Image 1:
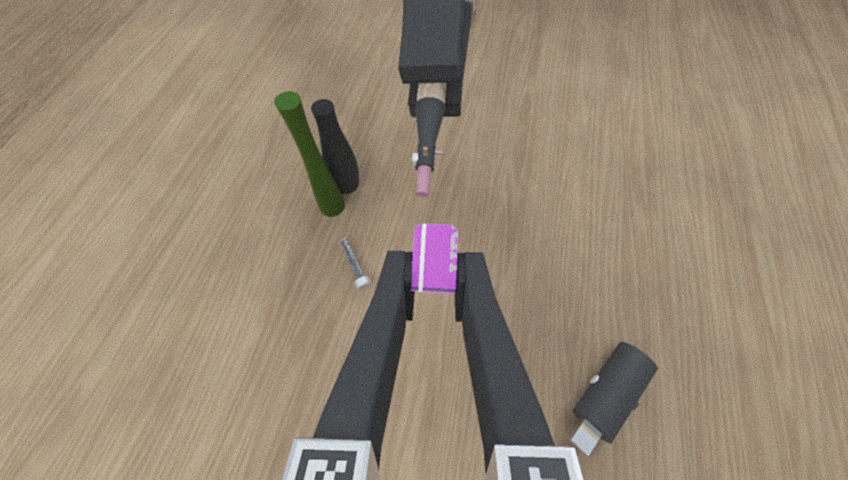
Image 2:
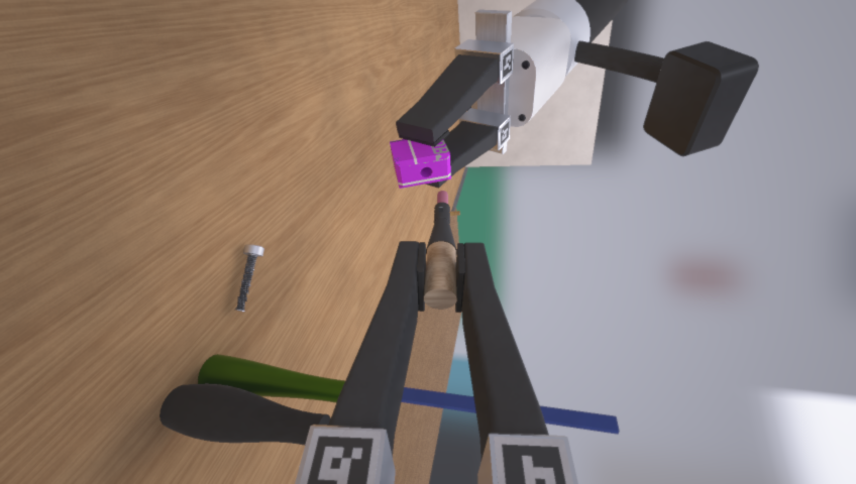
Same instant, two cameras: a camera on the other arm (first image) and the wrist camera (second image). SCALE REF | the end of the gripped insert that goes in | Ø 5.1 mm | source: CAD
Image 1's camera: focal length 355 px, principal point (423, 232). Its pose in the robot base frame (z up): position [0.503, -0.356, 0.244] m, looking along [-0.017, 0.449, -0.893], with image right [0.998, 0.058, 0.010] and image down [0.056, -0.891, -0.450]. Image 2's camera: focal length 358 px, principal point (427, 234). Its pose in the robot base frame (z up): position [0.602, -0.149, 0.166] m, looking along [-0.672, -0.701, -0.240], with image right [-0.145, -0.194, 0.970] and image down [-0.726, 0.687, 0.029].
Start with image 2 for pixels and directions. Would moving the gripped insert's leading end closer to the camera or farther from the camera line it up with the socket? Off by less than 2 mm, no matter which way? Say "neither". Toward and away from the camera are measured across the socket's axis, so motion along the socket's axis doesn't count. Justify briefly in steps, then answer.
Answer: Image 2: tip at (442, 194), socket at (426, 172)
Image 1: tip at (422, 194), socket at (438, 227)
Let g be the gap along the axis, d the offset away from image 2's camera, and s the offset to the right in image 2
s ≈ 3.4 mm
In image 2 it looks 12.5 mm out along the axis: 0.55 g + 0.84 d - 0.01 s = 12.5
In image 1 it looks 12.0 mm out along the axis: 1.0 g + 0.02 d + 0.08 s = 12.0
Solving: g = 11.6 mm, d = 7.3 mm
Answer: Closer
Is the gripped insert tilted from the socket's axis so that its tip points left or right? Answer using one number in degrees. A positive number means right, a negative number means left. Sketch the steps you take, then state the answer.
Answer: Tip at (442, 194)
50 mm back along its center line: (440, 272)
If it were straight, that would be at (472, 269)
The difference has a component of 30.7 px left
At about 2.66 px/mm, that's 30.7 / 2.66 = 11.5 mm
Its rear end leans asin(11.5 / 50) = 13° that way, so its tip points right
Answer: 13
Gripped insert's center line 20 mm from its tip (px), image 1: (426, 148)
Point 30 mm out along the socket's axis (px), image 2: (439, 208)
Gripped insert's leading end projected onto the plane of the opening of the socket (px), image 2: (437, 181)
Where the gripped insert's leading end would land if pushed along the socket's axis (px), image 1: (420, 225)
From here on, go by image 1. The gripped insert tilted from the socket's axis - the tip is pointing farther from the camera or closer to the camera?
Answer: Closer
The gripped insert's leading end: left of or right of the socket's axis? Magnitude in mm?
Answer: 6.7 mm left
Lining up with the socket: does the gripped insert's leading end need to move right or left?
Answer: Right
